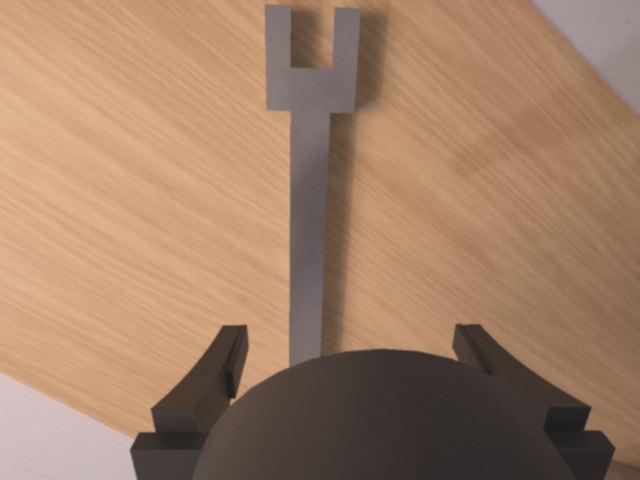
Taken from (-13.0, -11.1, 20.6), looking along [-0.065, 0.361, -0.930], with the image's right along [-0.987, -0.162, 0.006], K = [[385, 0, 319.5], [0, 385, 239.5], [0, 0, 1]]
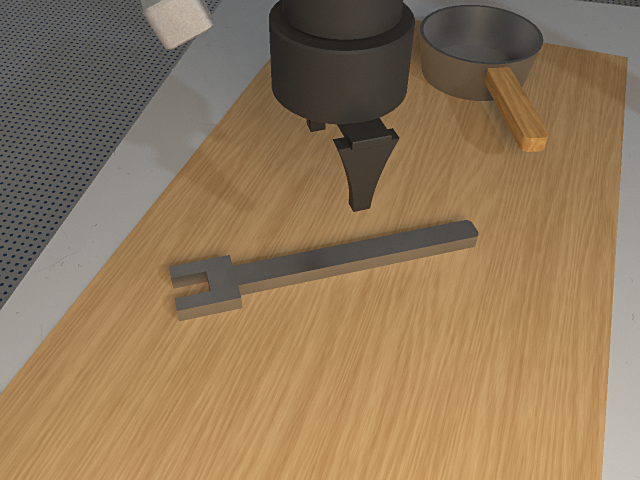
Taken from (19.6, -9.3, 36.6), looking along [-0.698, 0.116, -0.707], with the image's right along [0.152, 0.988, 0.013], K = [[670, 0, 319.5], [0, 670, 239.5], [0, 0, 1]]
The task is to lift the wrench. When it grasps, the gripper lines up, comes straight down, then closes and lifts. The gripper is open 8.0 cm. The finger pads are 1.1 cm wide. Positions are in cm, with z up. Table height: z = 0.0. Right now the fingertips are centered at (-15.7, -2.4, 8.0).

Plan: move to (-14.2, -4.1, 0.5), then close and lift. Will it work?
Yes

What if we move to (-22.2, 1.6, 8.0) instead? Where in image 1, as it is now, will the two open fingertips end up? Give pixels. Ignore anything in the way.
(388, 432) and (570, 431)

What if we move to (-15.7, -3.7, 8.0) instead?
(251, 307) and (463, 307)

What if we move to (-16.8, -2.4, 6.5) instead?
(279, 317) and (465, 317)

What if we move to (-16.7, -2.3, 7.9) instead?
(274, 339) and (475, 338)
